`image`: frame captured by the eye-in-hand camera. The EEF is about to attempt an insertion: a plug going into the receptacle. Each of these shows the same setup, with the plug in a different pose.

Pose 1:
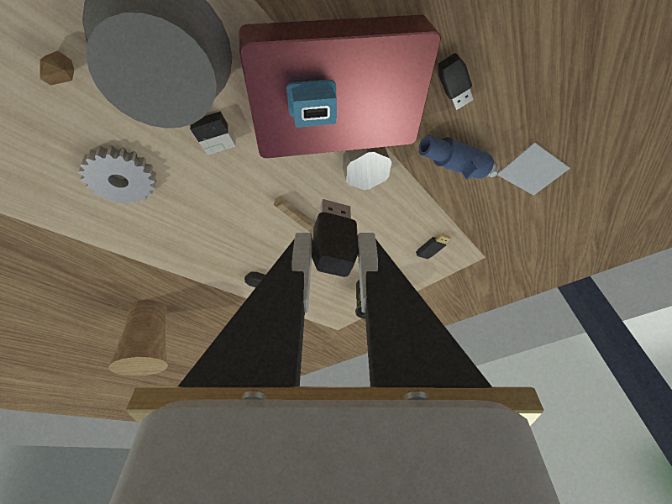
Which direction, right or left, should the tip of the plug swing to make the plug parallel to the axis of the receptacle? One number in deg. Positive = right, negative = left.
-8

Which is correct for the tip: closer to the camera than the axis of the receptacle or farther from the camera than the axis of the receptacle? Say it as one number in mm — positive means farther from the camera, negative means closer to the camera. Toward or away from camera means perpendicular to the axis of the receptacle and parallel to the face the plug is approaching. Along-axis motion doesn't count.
-0.5

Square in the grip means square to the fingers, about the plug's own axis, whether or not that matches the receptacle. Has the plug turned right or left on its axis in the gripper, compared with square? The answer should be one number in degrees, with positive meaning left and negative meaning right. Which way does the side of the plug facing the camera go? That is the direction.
-18

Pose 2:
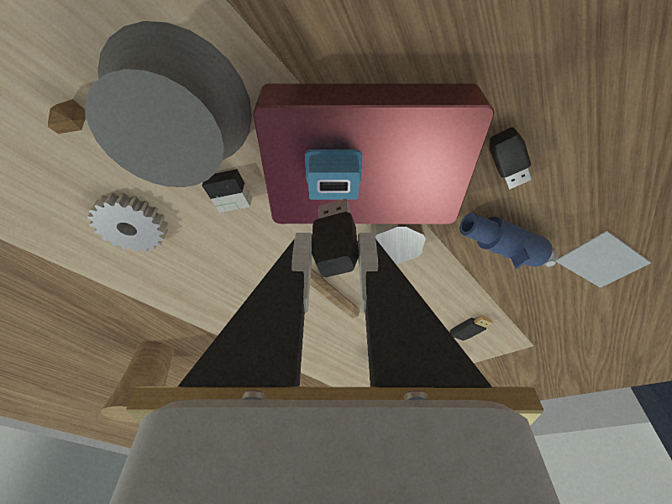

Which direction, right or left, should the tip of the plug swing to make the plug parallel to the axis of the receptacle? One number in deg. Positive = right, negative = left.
1

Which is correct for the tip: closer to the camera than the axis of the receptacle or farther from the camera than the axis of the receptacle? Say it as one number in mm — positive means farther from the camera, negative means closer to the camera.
-2.9

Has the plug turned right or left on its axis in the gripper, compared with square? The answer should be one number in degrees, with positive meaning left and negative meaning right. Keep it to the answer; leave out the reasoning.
18

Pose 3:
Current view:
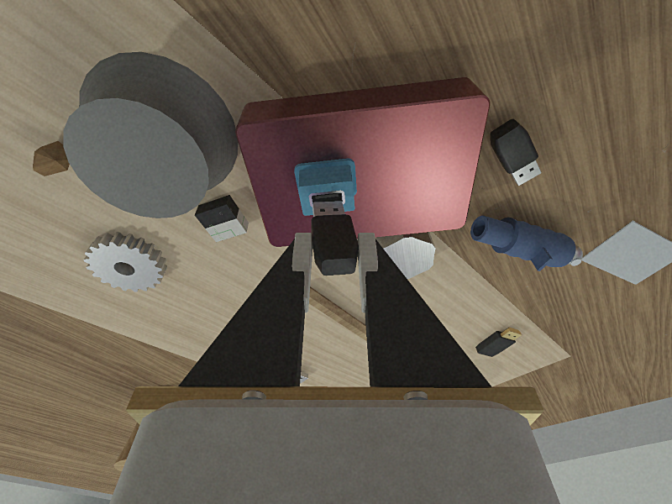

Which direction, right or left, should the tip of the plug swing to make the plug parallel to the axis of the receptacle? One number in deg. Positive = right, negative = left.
5

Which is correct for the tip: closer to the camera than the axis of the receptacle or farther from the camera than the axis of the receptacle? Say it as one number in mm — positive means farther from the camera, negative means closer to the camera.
-0.2

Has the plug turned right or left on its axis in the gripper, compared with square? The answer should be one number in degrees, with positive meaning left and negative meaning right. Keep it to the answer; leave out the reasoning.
-3

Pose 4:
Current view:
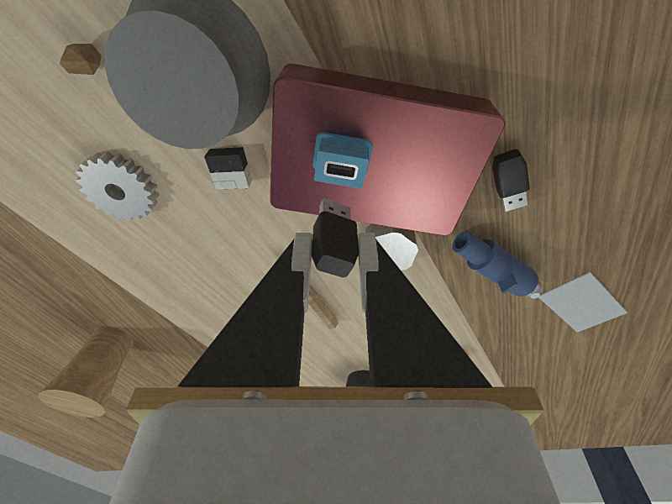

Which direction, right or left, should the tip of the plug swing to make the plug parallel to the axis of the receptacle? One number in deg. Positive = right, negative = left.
4

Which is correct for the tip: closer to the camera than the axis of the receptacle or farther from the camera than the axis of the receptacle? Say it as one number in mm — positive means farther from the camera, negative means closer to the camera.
4.8

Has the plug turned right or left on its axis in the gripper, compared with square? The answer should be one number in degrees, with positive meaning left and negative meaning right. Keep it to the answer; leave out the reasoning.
-23

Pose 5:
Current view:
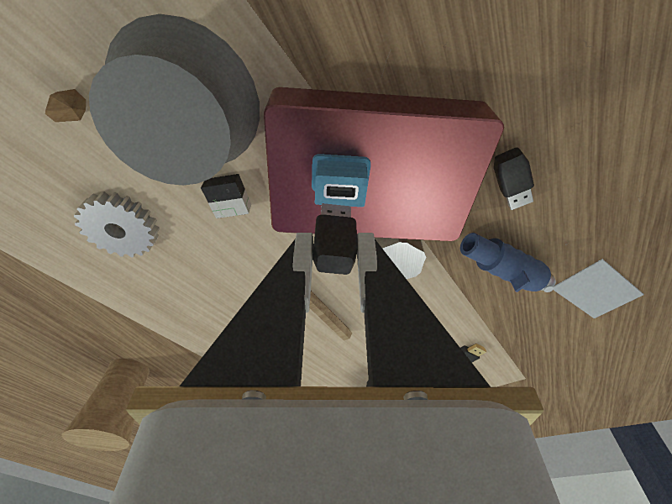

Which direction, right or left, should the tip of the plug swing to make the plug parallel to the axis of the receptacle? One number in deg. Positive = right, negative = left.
-1

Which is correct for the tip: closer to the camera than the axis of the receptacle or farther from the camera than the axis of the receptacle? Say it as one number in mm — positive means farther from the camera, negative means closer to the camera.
0.5

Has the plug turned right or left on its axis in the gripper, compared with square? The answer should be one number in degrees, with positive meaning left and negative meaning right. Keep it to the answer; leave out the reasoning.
-6

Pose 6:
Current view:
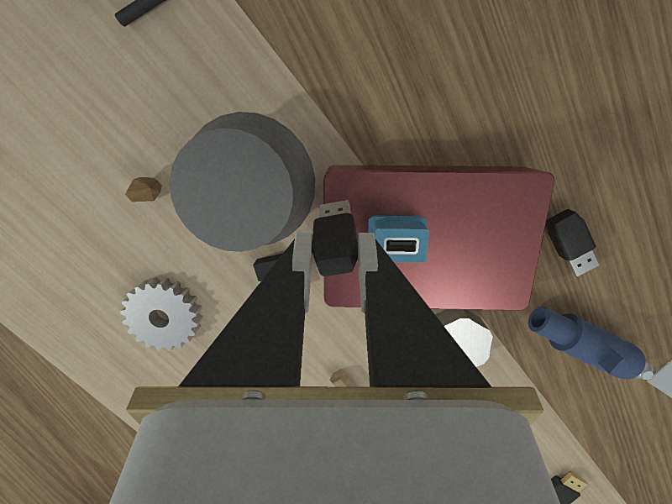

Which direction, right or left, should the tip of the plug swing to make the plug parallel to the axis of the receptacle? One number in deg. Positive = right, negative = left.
-4

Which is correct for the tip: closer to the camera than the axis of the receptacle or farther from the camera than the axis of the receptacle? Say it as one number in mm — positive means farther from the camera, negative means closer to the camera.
-23.9

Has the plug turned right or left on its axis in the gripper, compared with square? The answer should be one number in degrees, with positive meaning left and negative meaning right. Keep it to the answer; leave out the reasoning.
12

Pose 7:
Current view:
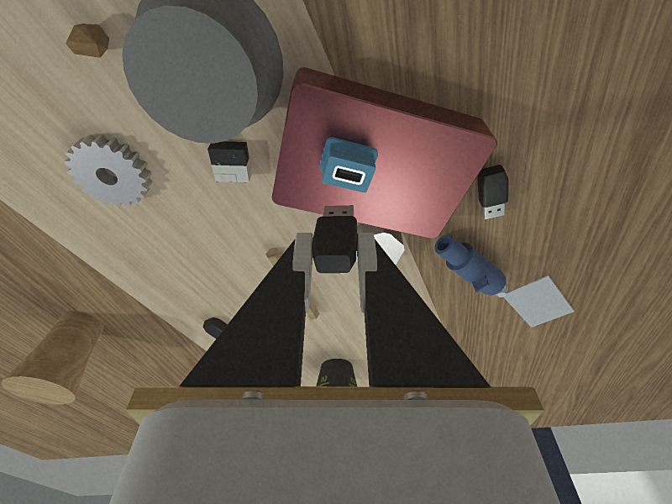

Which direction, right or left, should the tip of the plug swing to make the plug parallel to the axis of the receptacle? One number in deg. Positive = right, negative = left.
-3

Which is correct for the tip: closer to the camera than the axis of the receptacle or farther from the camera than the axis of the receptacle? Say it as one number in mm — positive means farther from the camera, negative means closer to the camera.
-1.5

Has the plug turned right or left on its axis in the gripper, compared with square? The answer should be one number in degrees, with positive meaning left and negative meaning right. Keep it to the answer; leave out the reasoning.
4

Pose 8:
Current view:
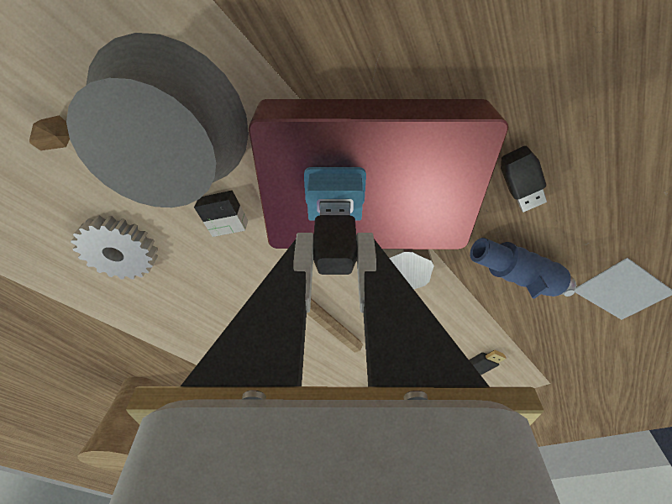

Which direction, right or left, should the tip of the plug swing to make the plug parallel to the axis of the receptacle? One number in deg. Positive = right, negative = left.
0

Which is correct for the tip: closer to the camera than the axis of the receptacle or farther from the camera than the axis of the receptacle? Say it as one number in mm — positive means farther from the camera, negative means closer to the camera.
0.0

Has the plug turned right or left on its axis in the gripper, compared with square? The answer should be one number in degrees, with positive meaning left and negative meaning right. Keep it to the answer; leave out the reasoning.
0
